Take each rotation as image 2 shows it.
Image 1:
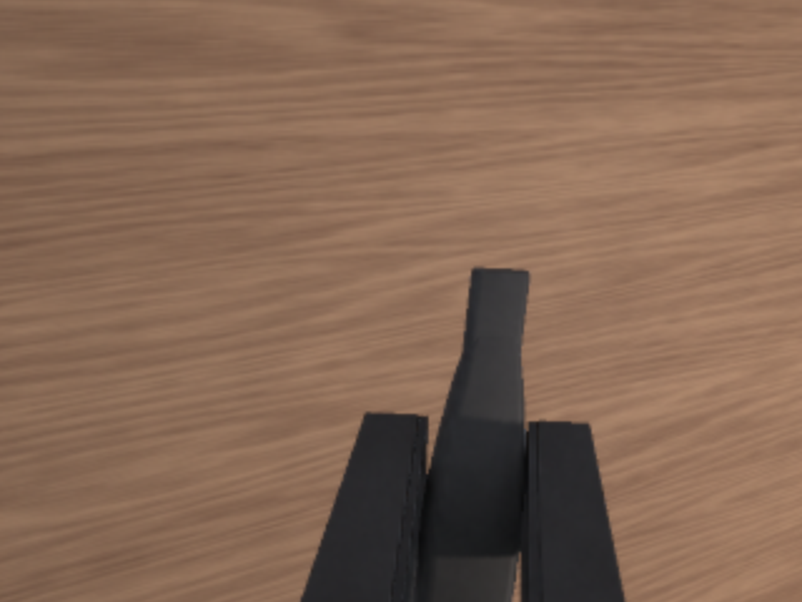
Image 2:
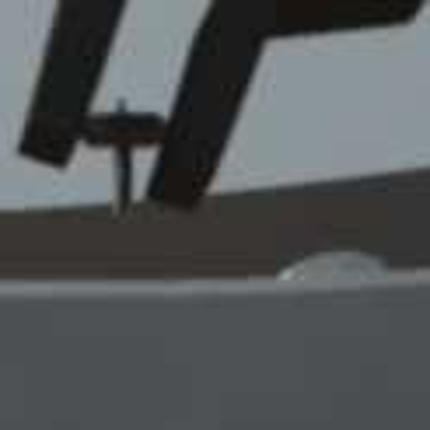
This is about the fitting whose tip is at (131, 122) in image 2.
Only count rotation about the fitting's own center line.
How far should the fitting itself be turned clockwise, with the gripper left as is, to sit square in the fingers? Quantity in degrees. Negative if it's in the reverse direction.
19

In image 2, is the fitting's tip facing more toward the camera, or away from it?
Toward
